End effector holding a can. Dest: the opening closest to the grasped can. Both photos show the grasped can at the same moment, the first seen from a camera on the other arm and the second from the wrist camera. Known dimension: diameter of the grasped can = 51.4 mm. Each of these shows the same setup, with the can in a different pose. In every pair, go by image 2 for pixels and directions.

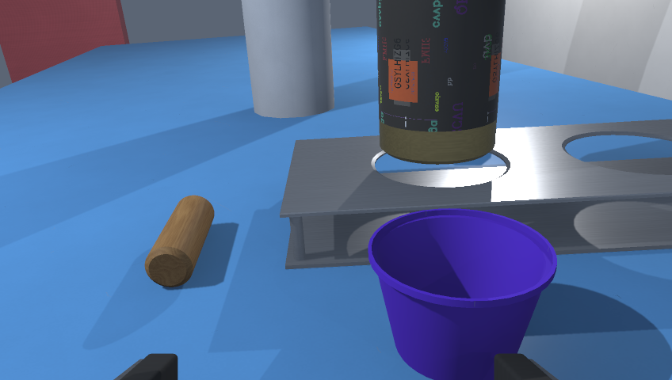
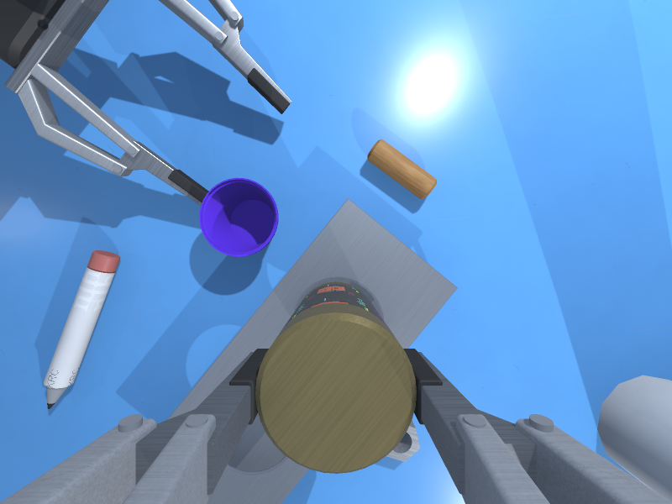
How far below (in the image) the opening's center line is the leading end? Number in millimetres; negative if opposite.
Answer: -3.8
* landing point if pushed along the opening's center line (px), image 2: (336, 318)
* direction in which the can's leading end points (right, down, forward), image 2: [0.00, 0.00, 1.00]

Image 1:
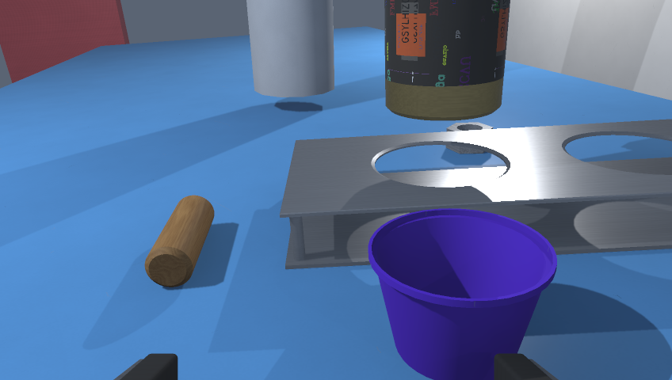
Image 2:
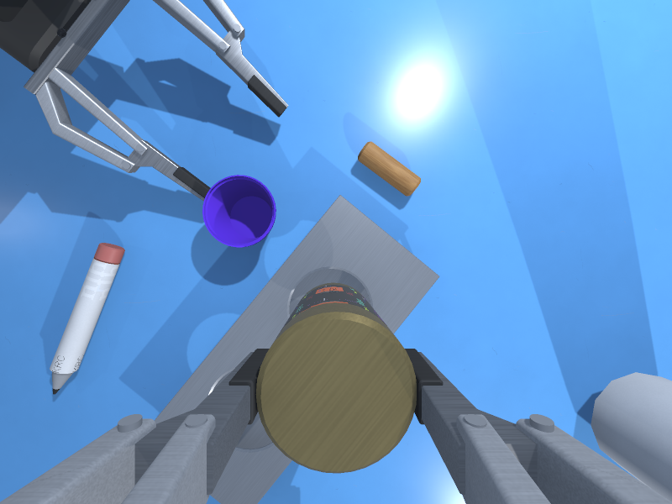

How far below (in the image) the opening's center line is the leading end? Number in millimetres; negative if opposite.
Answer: 3.2
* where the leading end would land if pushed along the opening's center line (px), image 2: (332, 314)
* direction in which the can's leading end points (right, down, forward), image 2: [-0.02, 0.01, 1.00]

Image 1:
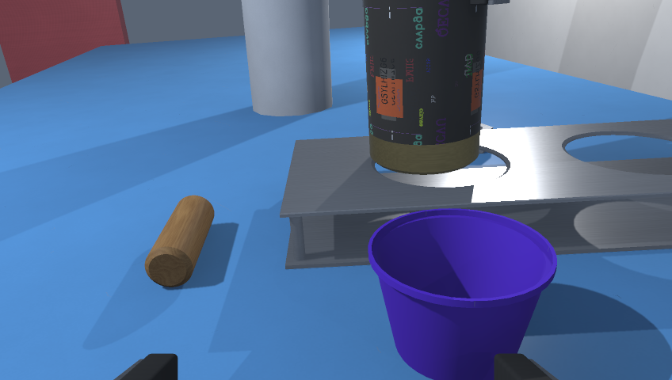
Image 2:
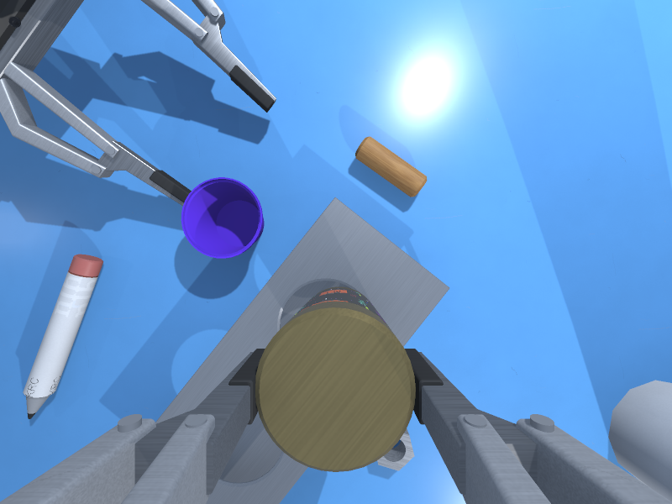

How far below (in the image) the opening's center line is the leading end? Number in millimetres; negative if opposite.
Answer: -0.8
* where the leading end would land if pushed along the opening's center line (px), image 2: (339, 325)
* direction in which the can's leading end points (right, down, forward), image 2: [0.03, 0.05, 1.00]
